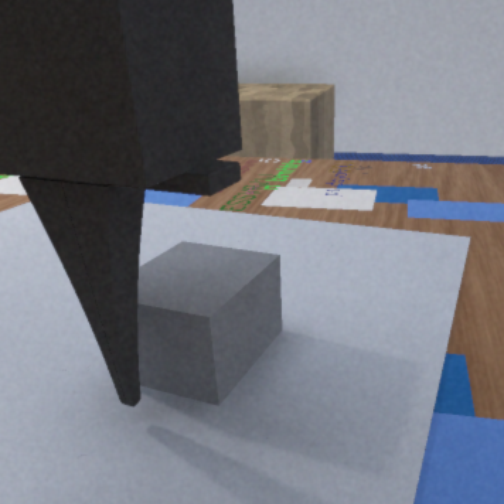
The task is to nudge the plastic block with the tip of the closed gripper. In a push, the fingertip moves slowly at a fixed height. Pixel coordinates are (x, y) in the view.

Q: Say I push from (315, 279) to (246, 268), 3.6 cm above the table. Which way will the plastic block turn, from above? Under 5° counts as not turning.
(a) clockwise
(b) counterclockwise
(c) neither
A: b
